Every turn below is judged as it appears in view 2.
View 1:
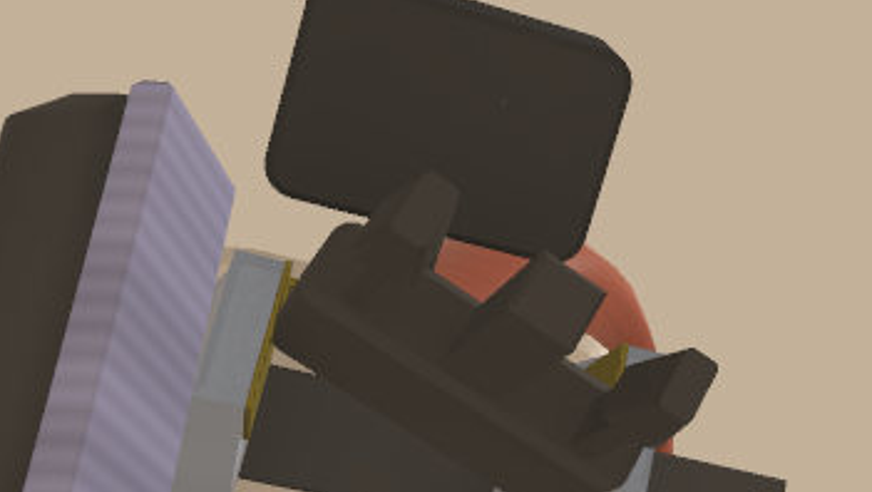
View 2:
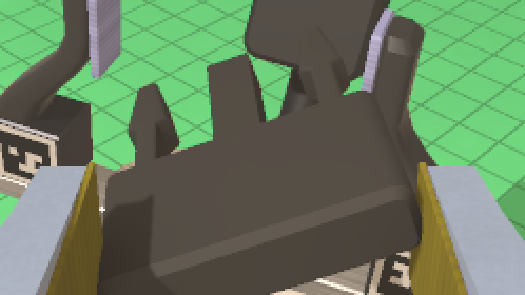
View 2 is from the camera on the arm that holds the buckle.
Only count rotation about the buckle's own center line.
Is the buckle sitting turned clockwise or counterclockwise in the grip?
Counterclockwise
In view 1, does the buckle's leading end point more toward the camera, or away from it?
Toward
